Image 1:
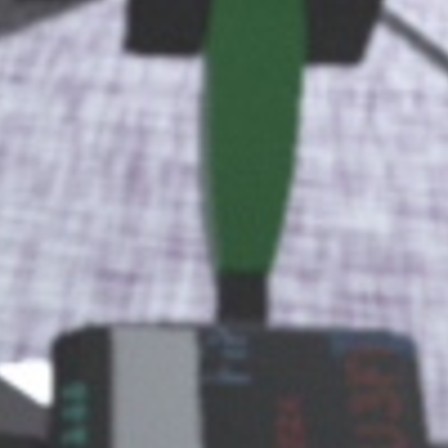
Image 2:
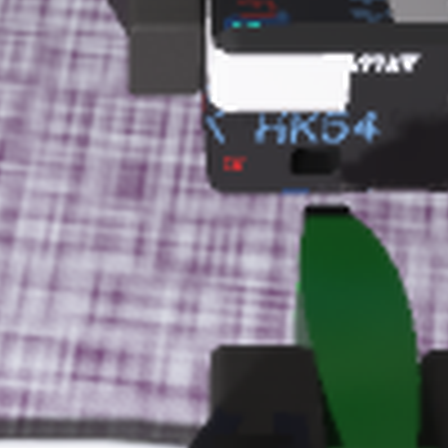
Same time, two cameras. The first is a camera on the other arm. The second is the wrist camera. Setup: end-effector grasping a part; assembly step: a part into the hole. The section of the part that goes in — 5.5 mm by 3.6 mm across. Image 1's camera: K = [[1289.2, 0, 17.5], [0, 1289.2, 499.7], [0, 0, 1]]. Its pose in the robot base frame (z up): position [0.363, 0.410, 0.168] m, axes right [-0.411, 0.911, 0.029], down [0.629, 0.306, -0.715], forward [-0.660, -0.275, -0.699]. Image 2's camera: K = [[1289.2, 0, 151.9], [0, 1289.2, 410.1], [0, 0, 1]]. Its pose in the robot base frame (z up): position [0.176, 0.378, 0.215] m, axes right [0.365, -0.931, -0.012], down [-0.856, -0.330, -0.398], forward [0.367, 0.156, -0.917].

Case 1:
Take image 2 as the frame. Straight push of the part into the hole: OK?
Not yet. Tilt the part's rear end 13° to the far side, pivoting on its tip. Then push it straight in.
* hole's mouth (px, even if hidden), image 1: (247, 412)
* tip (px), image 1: (241, 323)
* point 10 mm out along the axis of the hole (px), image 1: (241, 327)
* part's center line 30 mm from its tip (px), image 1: (249, 64)
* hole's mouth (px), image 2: (315, 161)
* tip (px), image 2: (326, 218)
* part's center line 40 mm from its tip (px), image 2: (367, 424)
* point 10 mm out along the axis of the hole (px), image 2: (325, 214)
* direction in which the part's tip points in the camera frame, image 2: [0.02, -0.57, 0.82]
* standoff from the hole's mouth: 10.5 mm
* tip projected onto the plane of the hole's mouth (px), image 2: (315, 162)
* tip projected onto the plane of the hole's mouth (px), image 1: (247, 412)

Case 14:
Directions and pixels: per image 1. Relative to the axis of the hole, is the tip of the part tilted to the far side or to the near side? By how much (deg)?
far side, 12°

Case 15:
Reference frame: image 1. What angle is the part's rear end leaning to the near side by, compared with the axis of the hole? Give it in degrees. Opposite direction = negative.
12
